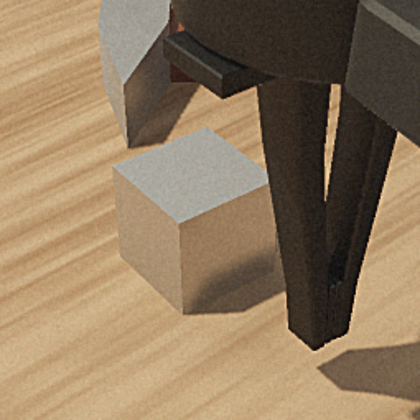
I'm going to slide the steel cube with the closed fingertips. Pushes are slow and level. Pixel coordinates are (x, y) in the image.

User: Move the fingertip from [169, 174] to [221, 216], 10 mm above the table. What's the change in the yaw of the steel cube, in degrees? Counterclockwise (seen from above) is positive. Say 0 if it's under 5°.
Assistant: -18
